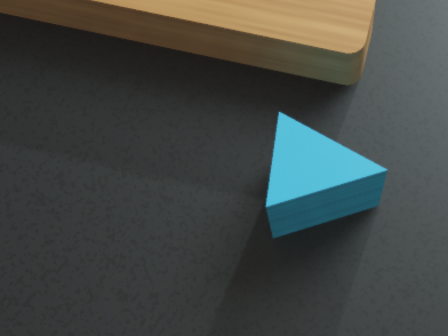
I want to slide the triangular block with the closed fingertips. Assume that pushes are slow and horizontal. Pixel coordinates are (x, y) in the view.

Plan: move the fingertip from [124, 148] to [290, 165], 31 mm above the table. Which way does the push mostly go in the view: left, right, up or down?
right

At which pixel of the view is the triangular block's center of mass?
[311, 181]

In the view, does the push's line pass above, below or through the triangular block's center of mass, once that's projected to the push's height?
Through it

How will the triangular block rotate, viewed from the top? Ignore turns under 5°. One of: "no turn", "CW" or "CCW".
no turn
